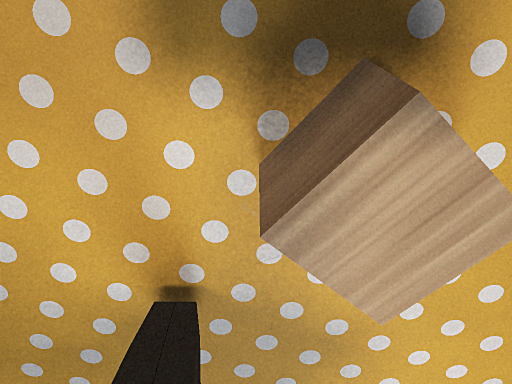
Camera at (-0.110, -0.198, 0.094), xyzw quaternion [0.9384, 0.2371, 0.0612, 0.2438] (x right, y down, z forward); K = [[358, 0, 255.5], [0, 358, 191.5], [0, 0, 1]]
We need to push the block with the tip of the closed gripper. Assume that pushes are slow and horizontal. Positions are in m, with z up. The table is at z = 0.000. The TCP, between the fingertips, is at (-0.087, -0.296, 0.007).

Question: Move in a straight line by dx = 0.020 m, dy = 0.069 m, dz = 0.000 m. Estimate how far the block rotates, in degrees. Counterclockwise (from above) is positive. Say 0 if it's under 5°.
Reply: 0

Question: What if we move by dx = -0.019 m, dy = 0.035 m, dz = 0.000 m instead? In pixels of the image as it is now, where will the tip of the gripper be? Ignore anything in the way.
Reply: (163, 219)
